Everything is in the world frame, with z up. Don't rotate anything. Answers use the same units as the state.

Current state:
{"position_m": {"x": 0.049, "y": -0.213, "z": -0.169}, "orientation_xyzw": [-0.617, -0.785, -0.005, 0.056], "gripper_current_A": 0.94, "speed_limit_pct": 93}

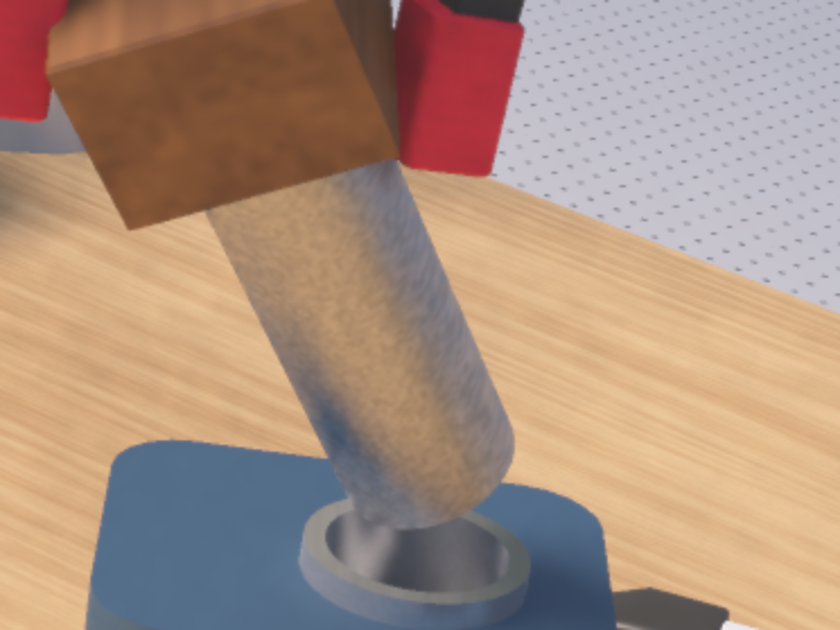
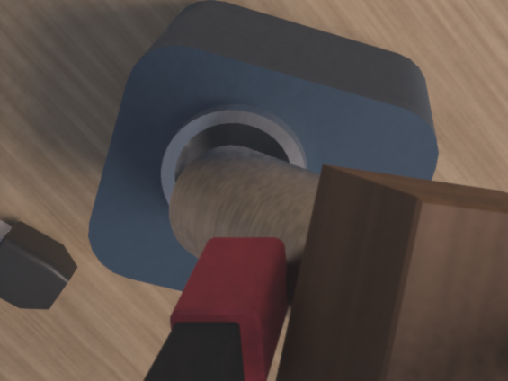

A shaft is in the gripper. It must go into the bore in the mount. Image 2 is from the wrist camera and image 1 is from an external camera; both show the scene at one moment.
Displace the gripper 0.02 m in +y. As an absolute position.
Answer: {"x": 0.049, "y": -0.193, "z": -0.169}
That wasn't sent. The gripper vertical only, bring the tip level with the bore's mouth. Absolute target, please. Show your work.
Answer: Now at {"x": 0.049, "y": -0.213, "z": -0.169}
Move by {"x": 0.000, "y": 0.000, "z": -0.012}
x: 0.049 + 0.000 = 0.049
y: -0.213 + 0.000 = -0.213
z: -0.169 - 0.012 = -0.181
=> {"x": 0.049, "y": -0.213, "z": -0.181}
